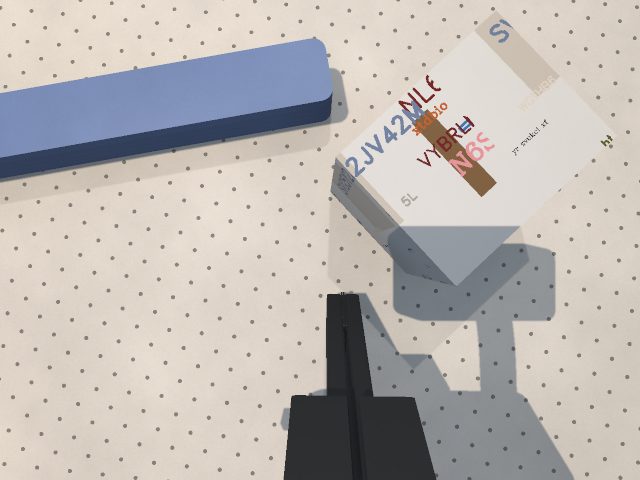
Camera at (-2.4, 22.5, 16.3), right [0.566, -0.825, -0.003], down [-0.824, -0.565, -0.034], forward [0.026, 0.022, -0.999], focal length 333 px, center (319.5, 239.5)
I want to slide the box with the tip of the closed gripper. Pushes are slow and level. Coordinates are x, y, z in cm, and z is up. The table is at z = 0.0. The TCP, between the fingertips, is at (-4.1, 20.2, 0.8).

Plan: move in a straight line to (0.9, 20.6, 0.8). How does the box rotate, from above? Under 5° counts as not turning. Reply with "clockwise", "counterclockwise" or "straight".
straight

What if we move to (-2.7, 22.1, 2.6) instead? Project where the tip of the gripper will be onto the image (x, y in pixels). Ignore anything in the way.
(325, 261)
